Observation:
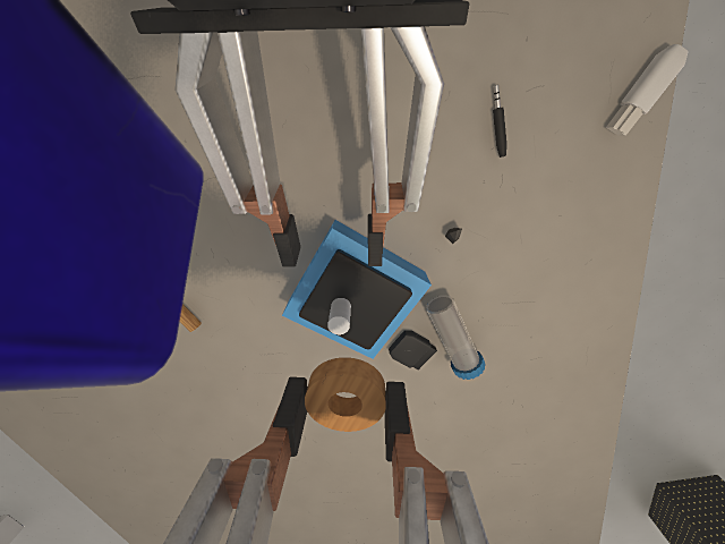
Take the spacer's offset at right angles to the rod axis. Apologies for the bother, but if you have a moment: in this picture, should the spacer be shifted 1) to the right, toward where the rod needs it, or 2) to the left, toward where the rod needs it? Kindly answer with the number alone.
2
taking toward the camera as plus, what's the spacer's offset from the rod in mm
+7.4 mm
